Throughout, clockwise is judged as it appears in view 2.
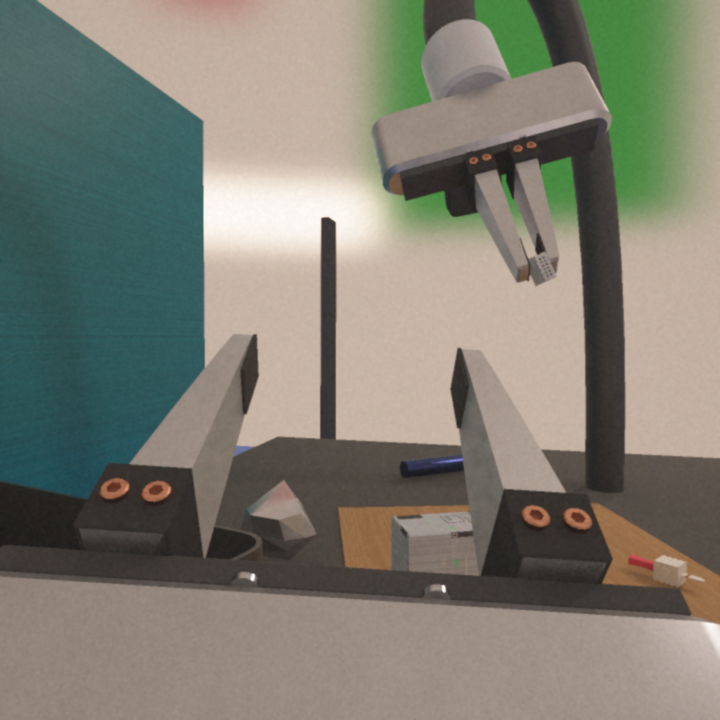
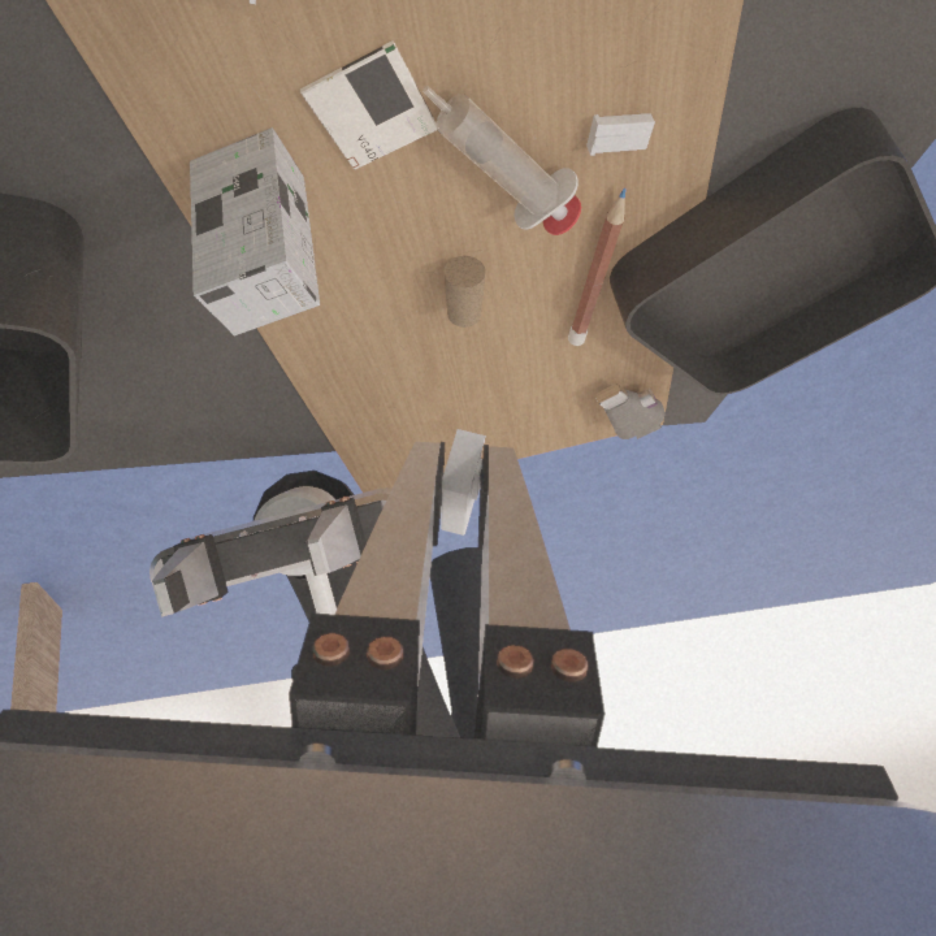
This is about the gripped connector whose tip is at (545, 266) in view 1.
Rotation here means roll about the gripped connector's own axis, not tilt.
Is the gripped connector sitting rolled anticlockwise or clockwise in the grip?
clockwise
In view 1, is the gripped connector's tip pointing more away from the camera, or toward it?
toward
